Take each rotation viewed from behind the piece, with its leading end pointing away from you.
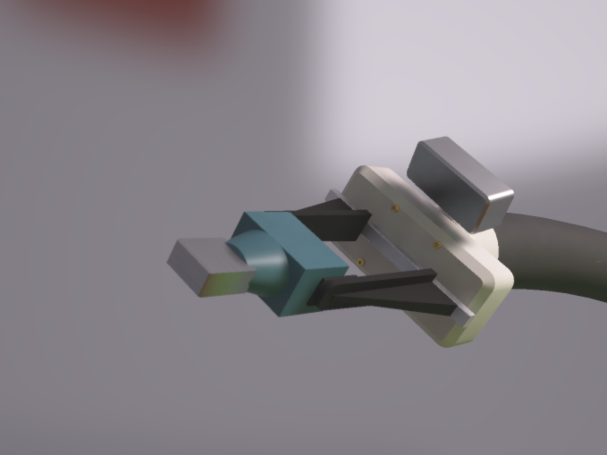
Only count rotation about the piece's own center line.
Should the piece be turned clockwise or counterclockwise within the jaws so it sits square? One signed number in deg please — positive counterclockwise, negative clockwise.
2
